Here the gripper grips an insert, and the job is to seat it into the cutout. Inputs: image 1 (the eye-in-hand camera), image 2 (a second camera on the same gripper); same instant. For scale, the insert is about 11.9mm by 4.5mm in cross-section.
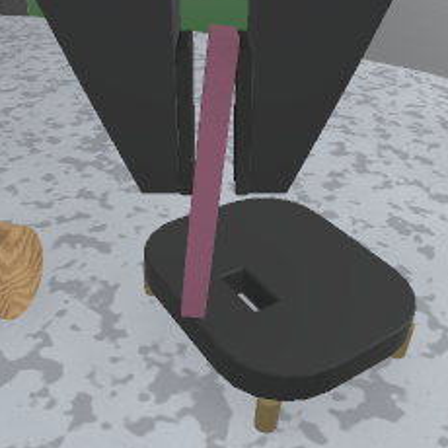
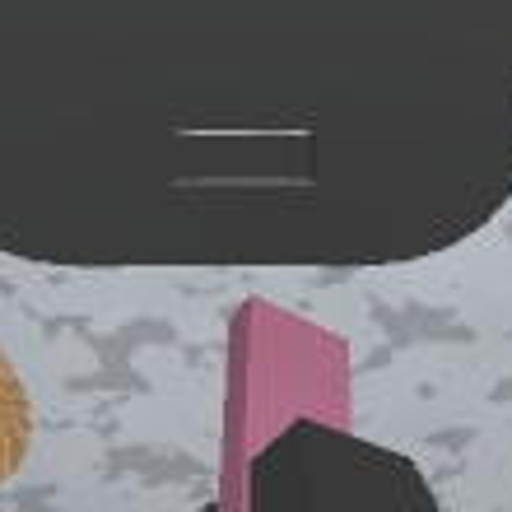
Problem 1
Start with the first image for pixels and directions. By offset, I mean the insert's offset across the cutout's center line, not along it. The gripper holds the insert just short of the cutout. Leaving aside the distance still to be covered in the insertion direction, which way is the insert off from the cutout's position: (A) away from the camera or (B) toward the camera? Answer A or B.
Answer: B

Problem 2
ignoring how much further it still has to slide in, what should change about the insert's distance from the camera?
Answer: make it farther

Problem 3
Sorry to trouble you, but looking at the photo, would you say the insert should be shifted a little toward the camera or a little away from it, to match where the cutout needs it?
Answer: away

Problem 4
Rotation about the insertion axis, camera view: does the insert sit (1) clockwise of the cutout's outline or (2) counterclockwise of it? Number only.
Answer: 1

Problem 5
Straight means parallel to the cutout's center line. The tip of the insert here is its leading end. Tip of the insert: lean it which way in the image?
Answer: Right

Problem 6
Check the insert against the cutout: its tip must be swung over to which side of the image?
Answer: Right

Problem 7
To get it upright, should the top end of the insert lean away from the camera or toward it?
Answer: toward

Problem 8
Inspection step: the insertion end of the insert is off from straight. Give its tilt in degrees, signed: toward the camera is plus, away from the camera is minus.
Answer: 4°

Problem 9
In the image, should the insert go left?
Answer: No

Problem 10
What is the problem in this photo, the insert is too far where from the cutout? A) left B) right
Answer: A
